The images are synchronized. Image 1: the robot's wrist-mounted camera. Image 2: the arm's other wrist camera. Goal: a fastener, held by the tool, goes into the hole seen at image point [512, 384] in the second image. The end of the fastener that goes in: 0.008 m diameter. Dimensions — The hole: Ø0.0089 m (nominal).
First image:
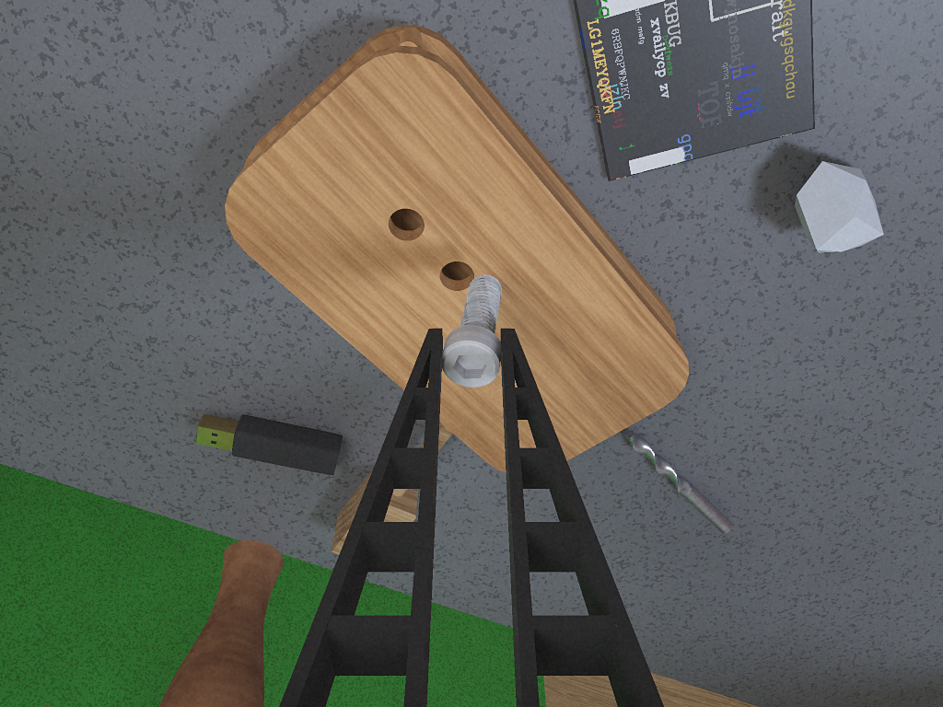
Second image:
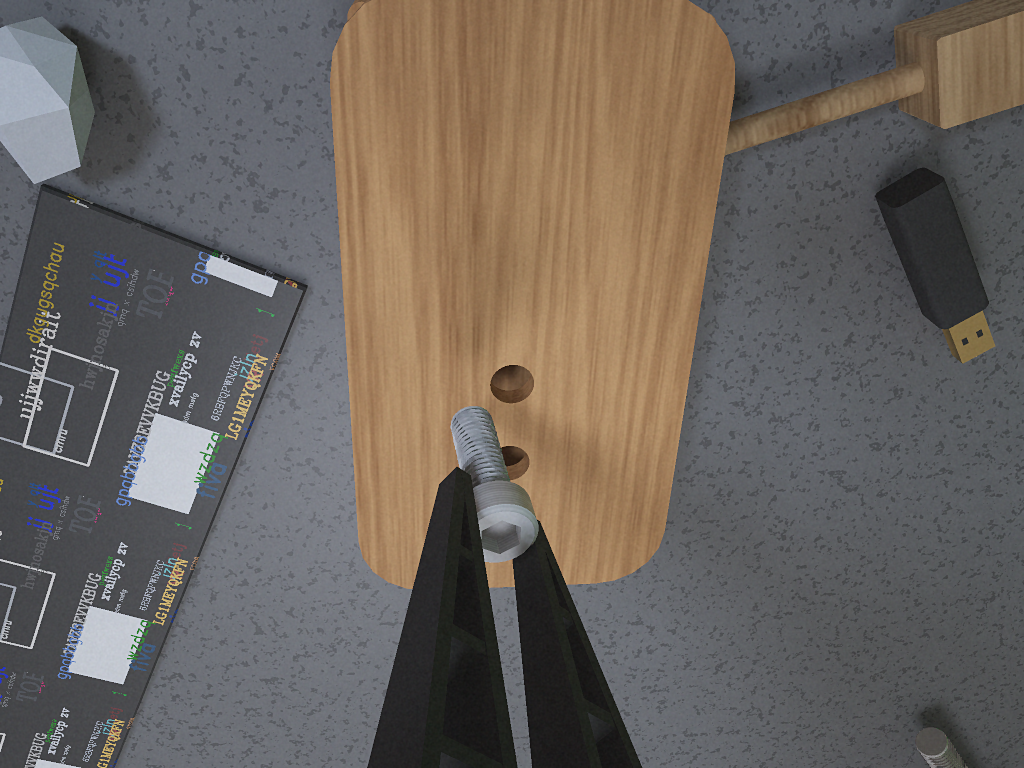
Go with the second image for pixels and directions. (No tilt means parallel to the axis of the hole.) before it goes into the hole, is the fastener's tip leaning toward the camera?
yes
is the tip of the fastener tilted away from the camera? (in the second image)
no
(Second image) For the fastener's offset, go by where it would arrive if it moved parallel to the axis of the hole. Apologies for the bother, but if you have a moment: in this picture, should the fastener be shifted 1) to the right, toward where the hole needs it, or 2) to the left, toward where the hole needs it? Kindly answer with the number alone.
1
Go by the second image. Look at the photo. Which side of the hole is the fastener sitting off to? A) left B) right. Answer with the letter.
A
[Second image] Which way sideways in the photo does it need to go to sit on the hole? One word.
right
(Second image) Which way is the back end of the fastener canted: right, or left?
It's canted right.
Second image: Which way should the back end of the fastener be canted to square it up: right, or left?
It should be canted left.
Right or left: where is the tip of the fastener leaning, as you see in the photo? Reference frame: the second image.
left
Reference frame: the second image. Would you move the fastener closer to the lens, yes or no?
No
